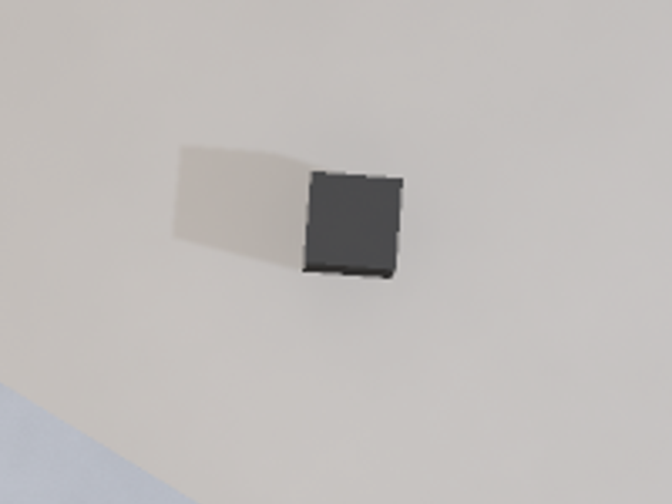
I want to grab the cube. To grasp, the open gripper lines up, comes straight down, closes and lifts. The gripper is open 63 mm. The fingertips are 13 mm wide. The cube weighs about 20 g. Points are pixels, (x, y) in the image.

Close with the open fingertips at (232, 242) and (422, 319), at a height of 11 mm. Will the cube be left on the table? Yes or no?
Yes
